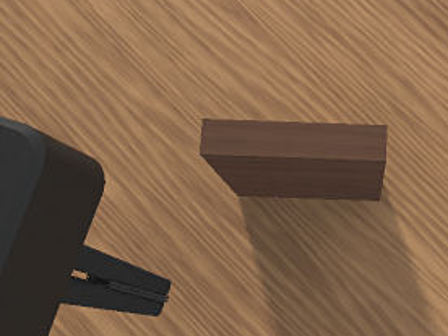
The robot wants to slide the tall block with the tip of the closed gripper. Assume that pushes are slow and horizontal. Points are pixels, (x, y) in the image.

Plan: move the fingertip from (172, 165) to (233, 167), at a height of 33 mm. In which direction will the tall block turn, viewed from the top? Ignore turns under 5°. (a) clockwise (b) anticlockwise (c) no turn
c
